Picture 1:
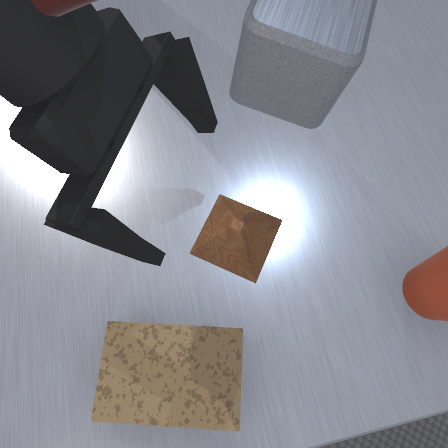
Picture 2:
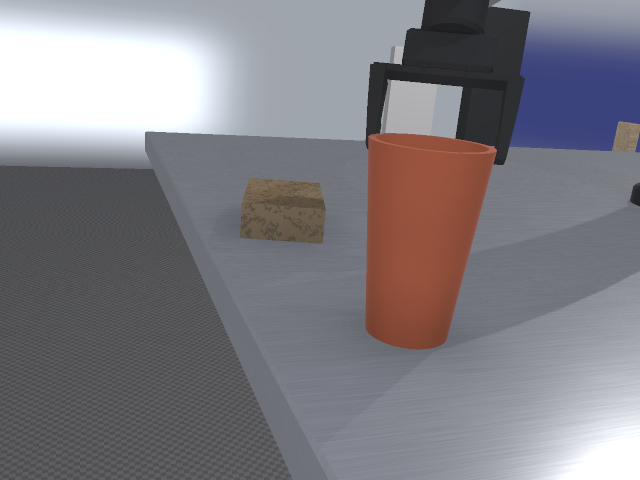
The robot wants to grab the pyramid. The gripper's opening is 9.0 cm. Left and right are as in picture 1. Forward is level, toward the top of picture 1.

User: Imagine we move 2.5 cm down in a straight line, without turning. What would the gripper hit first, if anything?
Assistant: Nothing
